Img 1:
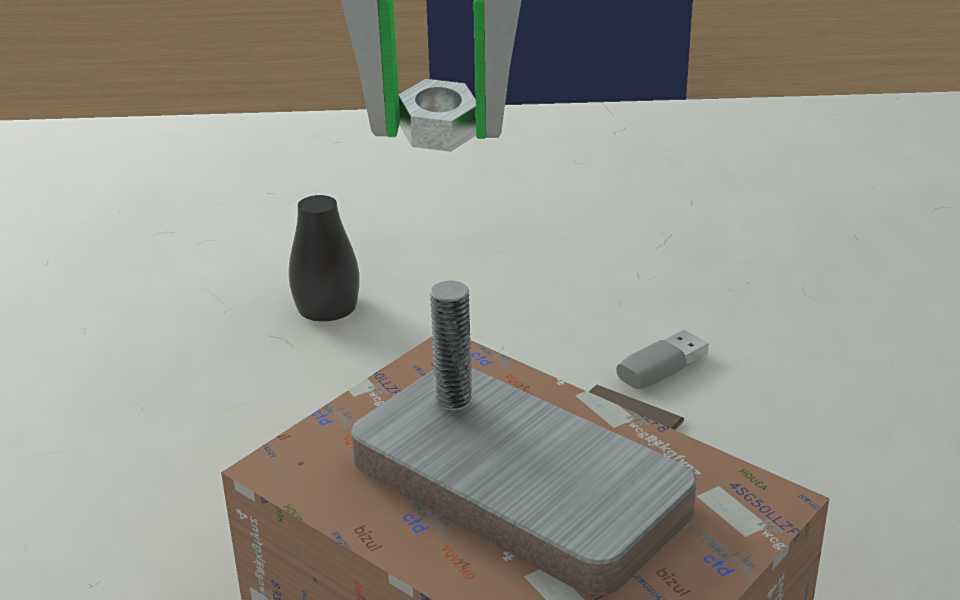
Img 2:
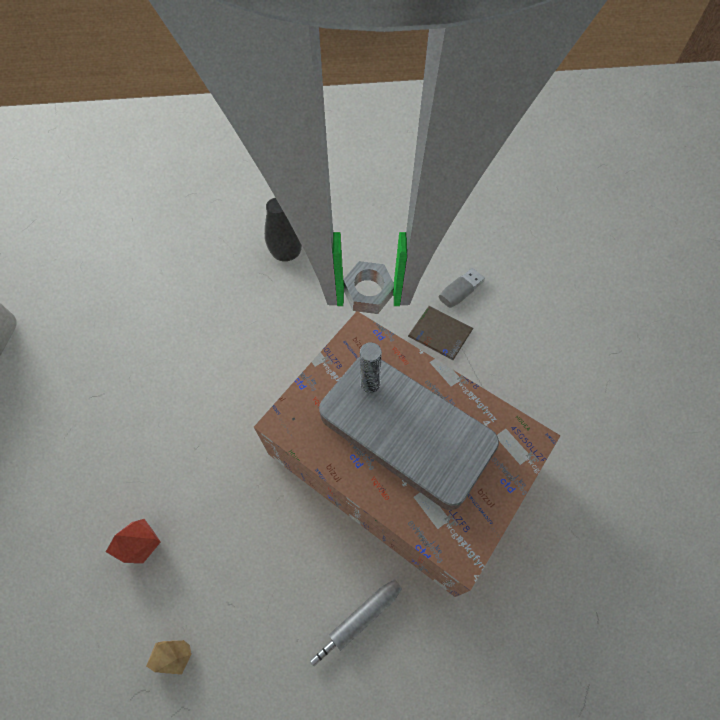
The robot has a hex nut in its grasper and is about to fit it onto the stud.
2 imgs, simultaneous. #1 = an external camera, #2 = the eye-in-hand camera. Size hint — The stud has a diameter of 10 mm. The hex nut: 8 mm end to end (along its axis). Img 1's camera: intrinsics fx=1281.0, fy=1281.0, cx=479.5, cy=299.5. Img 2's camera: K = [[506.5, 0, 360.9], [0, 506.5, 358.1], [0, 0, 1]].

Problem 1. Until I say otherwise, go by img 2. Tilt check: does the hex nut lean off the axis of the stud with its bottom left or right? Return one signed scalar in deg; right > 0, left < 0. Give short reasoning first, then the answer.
Bottom at (367, 293)
10 mm back along its center line: (369, 280)
If it were straight, that would be at (367, 276)
The difference has a component of 1.7 px right
At about 2.84 px/mm, that's 1.7 / 2.84 = 0.6 mm
Its back end leans asin(0.6 / 10) = 3° that way, so its bottom points left
Answer: -3
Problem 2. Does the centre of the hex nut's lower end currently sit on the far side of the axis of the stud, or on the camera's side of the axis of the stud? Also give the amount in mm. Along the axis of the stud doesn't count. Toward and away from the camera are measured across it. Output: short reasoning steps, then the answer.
Img 2: bottom at (367, 293), stud at (370, 351)
Img 1: bottom at (438, 130), stud at (449, 289)
Let g be the gap along the axis, d the offset away from img 2's camera, and s the offset to the right in img 2
s ≈ -1.3 mm
In img 2 it looks 21.5 mm out along the axis: 0.49 g + 0.87 d + 0.01 s = 21.5
In img 1 it looks 36.8 mm out along the axis: 0.86 g + 0.51 d - 0.06 s = 36.8
Solving: g = 42.1 mm, d = 1.0 mm
Answer: 1.0 mm to the far side
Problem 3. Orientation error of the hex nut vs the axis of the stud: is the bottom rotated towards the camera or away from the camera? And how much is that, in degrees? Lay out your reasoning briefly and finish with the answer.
If it were straight, the hex nut would be seen about 36° from end-on
It's seen about 26° from end-on
Its back end leans 36 - 26 = 10° towards the camera, so its bottom points away from the camera
Answer: 10 degrees away
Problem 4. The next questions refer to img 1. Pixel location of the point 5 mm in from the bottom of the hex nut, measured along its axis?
(438, 112)
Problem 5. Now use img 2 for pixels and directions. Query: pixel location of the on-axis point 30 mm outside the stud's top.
(371, 313)
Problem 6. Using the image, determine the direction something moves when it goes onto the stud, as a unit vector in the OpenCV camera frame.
[0.01, 0.48, 0.88]
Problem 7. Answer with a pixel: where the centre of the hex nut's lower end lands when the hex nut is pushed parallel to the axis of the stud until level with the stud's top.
(367, 349)
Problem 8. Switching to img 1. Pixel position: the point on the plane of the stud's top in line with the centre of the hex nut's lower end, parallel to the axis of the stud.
(444, 287)
